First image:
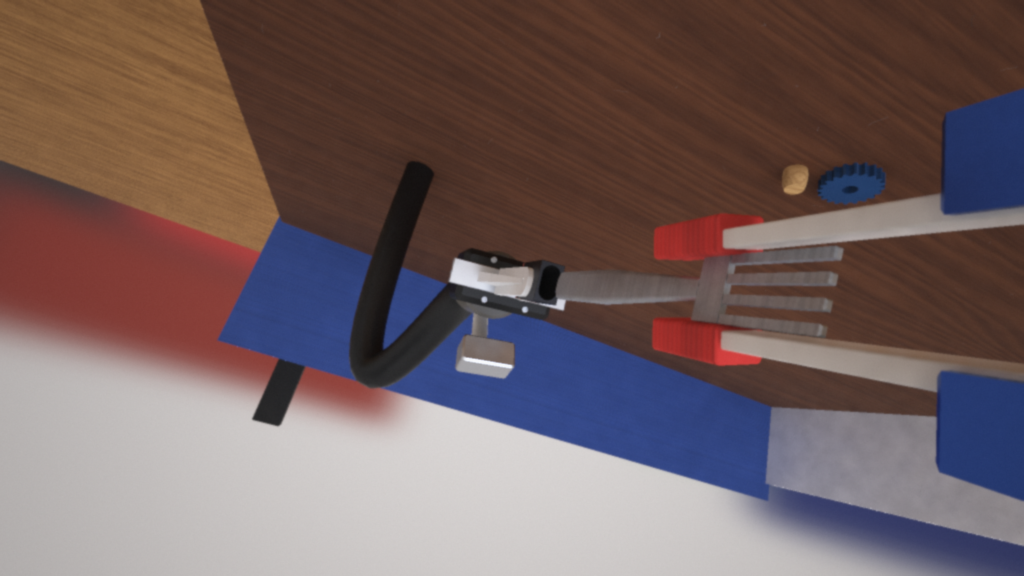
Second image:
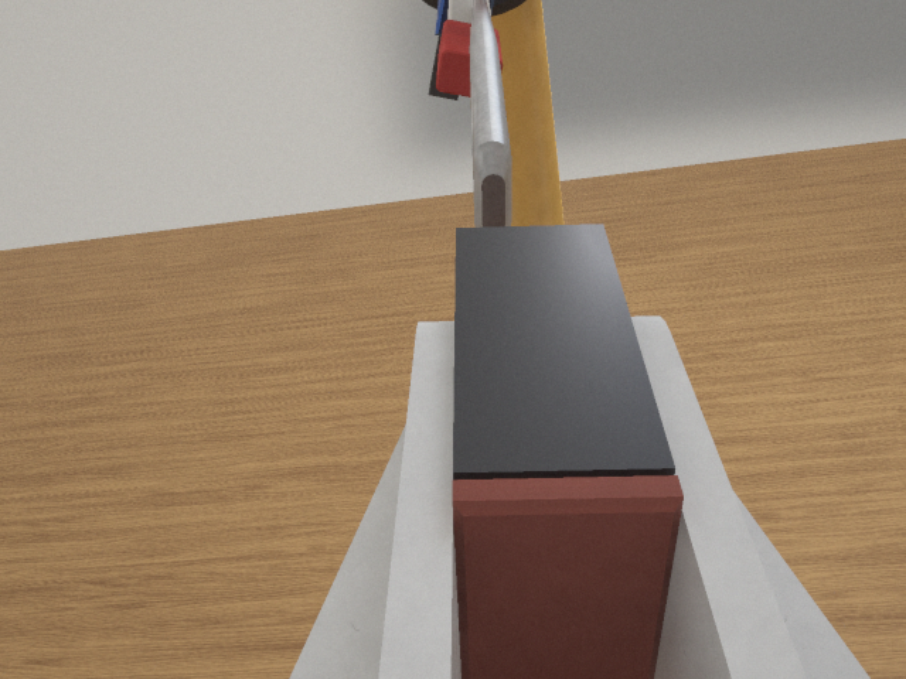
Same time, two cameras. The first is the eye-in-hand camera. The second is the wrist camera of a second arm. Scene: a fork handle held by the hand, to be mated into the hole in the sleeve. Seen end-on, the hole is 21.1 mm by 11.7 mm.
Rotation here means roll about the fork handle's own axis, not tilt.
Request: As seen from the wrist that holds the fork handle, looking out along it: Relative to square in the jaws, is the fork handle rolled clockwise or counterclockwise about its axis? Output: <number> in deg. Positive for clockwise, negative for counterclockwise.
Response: 13
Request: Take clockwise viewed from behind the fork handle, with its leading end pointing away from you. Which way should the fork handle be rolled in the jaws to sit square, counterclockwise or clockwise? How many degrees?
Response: 13 deg counterclockwise
